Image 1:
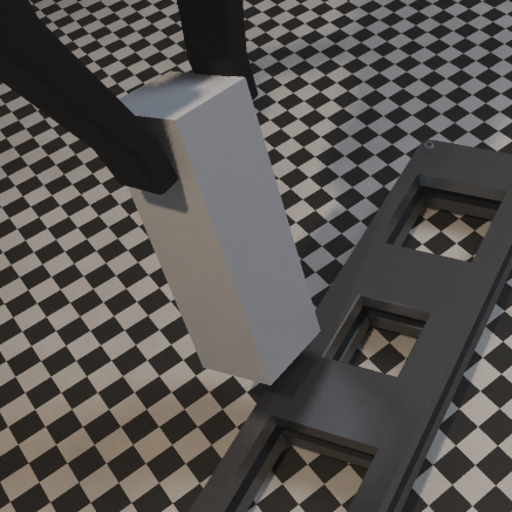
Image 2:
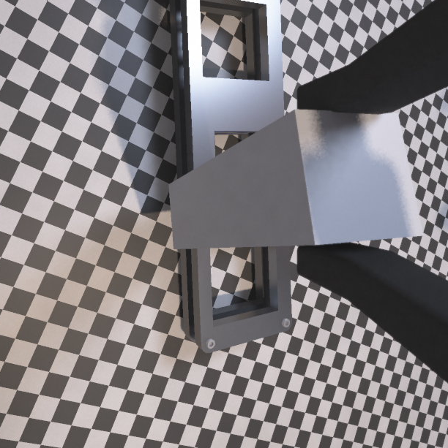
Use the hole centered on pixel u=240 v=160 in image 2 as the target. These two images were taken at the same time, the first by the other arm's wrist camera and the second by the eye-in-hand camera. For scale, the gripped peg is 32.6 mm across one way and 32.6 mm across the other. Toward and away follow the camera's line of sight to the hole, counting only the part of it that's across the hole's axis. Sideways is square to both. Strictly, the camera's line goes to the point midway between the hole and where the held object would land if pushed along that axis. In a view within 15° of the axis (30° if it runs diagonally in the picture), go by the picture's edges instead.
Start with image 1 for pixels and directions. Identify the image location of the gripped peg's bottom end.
(262, 348)
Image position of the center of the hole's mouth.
(377, 333)
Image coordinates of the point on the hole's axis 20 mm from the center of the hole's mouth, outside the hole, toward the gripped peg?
(368, 303)
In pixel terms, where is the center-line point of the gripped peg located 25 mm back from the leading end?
(244, 298)
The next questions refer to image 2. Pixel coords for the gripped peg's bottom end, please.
(201, 214)
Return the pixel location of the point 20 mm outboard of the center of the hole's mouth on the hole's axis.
(262, 159)
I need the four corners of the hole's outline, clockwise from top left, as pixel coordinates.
(215, 132), (262, 131), (264, 186), (217, 190)
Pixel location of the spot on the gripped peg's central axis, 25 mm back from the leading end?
(221, 209)
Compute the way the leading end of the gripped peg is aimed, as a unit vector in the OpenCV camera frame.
[-0.28, 0.21, 0.94]
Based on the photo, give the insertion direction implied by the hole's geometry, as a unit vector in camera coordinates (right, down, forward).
[-0.40, 0.00, 0.91]
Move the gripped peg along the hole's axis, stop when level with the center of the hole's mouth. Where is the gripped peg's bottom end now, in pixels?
(190, 212)
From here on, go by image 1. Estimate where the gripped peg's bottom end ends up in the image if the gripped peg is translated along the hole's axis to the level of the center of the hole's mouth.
(271, 366)
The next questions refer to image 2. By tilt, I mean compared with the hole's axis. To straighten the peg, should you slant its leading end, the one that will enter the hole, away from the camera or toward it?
toward
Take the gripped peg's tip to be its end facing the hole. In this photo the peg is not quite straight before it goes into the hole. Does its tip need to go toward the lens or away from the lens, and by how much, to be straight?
Toward the lens, 8°
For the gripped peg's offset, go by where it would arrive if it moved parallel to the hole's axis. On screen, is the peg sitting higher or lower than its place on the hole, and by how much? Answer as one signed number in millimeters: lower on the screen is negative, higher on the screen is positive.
-31.5 mm
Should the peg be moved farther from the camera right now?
Yes
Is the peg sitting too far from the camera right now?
No
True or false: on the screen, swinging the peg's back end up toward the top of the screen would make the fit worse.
True
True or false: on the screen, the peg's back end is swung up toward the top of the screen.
True
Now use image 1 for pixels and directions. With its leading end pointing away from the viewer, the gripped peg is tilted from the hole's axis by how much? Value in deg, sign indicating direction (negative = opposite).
-13
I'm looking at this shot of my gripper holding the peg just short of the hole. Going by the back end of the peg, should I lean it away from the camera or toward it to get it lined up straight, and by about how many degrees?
Toward the camera, 13°
